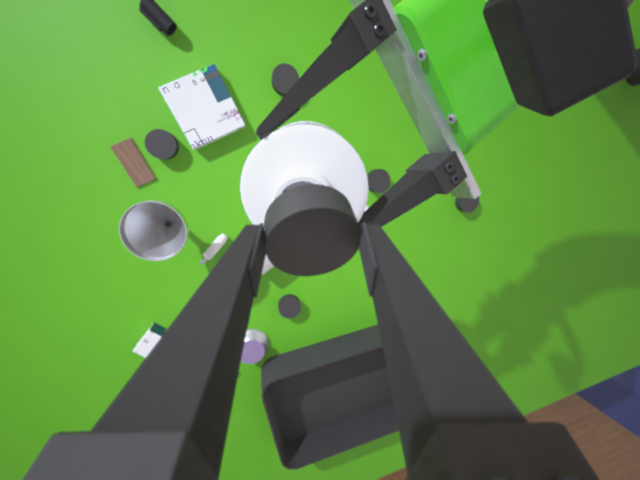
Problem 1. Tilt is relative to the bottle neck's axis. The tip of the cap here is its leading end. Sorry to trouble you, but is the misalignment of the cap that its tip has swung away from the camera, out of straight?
No
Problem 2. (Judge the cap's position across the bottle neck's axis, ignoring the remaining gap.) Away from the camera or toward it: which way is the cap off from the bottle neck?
toward
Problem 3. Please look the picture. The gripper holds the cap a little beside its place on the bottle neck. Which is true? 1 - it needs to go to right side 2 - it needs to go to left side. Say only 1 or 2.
2
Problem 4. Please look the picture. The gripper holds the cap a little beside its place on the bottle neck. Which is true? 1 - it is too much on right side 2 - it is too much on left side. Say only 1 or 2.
1
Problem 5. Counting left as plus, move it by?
2.5 mm
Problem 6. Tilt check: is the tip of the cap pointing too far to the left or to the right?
left
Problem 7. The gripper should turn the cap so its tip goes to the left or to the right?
So the tip goes to the right.
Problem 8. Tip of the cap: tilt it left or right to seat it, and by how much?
Right by 10°
